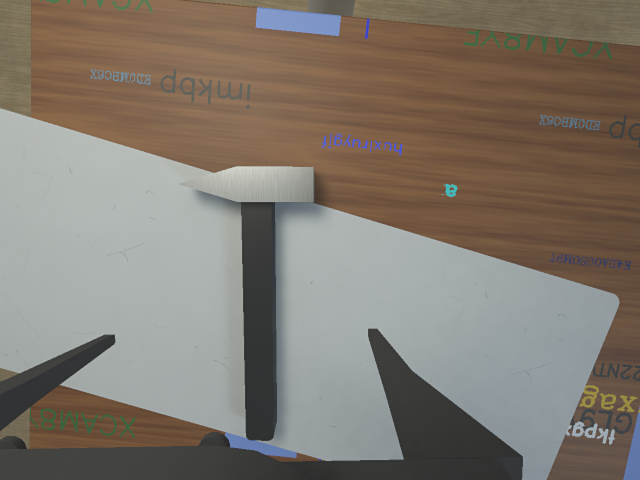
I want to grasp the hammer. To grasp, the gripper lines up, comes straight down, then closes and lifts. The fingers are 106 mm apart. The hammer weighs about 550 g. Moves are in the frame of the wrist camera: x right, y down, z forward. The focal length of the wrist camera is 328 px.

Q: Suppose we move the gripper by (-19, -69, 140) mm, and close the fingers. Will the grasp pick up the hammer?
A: Yes.

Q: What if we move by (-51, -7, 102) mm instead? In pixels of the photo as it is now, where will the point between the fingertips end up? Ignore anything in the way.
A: (205, 285)
